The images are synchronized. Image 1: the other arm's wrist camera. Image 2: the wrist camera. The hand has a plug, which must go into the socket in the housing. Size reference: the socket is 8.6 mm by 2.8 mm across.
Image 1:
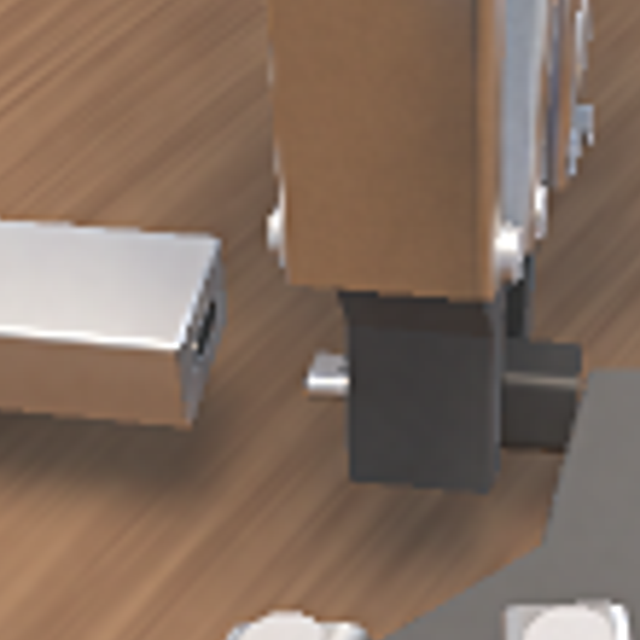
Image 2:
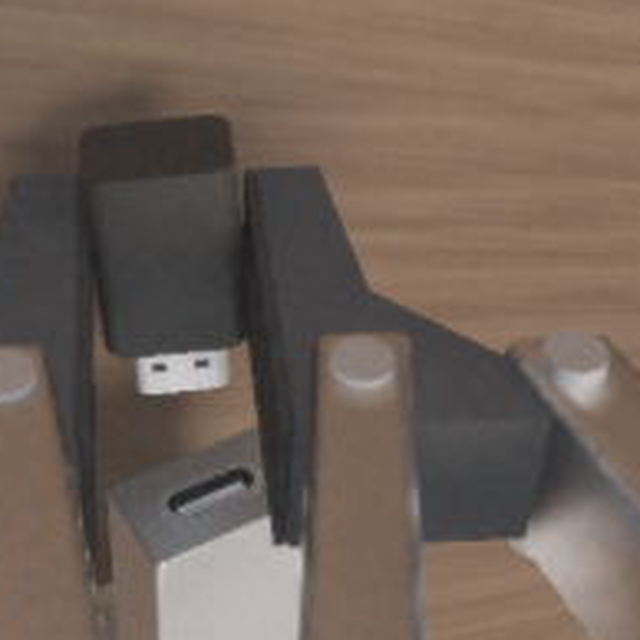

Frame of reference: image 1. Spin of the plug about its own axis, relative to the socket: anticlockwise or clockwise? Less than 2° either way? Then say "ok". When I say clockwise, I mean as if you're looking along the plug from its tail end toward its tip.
clockwise
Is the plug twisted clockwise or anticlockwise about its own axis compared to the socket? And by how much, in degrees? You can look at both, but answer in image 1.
25.1° clockwise
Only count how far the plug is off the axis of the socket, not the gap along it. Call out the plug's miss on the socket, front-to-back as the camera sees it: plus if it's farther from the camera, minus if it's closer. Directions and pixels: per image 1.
+3 mm
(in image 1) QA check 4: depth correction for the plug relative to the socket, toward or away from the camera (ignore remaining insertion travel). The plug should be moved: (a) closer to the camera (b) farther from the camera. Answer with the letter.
a
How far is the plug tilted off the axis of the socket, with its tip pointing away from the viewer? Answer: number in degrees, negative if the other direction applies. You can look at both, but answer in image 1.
-4.1
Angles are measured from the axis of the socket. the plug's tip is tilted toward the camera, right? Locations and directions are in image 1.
yes
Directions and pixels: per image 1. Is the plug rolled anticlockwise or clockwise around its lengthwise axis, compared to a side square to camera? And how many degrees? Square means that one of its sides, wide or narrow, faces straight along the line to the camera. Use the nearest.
Hard to tell from this view: probably between 4.0° anticlockwise and 36.0° anticlockwise. A closer look or another angle would help.
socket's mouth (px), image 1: (205, 331)
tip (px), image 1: (311, 374)
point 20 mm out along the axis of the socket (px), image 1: (410, 350)
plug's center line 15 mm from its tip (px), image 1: (465, 388)
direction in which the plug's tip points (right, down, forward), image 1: [-0.99, -0.09, -0.14]
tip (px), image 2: (183, 382)
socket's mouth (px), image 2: (211, 491)
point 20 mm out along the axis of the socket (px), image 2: (210, 331)
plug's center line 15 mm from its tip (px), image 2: (168, 253)
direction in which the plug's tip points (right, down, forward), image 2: [0.08, 0.80, 0.59]
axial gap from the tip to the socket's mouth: 10 mm
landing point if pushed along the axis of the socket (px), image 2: (184, 459)
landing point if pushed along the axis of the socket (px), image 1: (210, 365)
